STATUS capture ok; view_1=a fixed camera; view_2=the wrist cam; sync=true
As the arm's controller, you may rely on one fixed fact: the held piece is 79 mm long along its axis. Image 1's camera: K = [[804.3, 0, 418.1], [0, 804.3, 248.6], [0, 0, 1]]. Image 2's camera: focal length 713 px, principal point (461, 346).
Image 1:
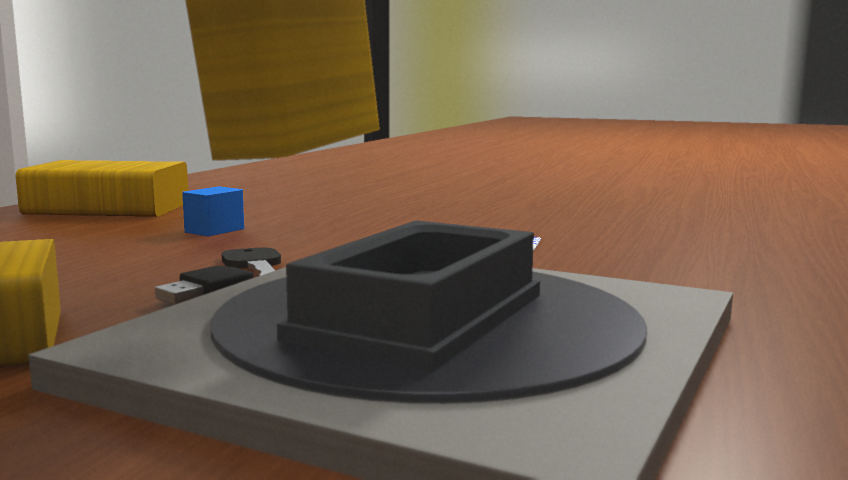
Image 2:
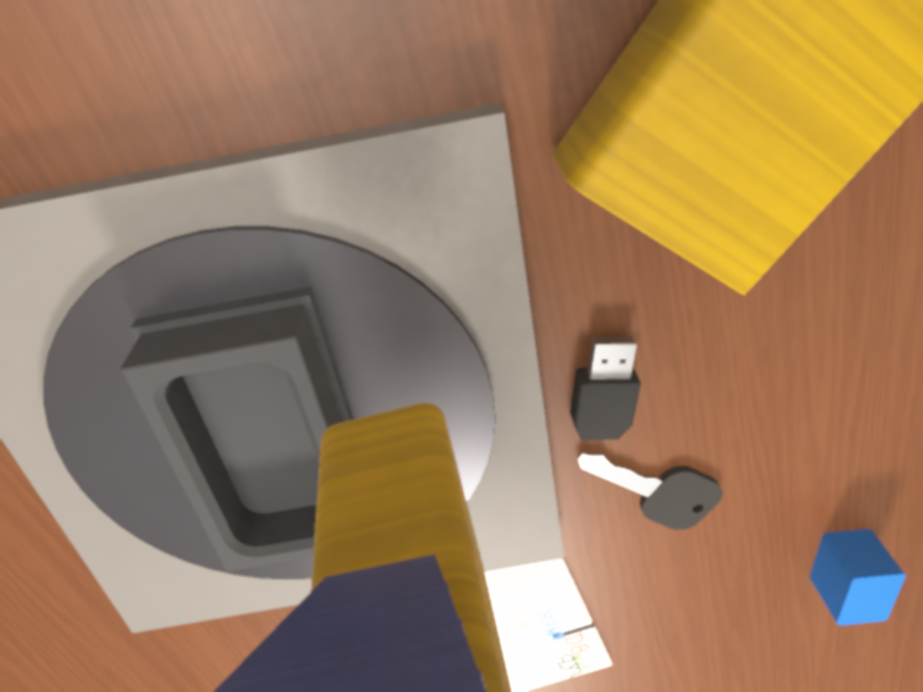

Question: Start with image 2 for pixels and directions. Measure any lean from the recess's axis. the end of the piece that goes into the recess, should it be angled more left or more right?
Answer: right
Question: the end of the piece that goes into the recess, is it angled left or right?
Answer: left
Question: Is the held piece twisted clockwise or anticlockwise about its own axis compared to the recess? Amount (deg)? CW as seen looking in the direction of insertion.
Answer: 1° anticlockwise
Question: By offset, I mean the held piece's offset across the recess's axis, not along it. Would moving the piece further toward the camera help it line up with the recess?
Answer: No
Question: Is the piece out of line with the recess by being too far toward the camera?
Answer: Yes
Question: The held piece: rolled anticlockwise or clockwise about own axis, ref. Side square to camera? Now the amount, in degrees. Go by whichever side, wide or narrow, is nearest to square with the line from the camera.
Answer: 9° anticlockwise
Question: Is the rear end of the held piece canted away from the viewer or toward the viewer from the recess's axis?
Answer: Toward
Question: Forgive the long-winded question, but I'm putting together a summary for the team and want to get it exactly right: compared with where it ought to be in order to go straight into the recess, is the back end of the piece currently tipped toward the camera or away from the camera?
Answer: Toward
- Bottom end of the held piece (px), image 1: (301, 143)
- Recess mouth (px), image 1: (421, 246)
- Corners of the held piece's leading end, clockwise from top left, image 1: (205, 161), (316, 132), (384, 128), (283, 158)
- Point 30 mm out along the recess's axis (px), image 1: (422, 139)
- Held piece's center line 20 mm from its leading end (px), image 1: (292, 74)
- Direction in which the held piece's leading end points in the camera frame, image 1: [0.10, 0.96, 0.25]
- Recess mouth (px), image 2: (256, 467)
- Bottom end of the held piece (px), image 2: (409, 516)
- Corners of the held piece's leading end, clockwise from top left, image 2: (315, 428), (440, 397), (489, 589), (384, 617)
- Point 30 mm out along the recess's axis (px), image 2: (233, 559)
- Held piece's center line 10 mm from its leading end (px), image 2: (413, 547)
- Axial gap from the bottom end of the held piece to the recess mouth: 27.1 mm
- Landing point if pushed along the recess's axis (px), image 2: (408, 437)
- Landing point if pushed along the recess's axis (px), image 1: (303, 233)
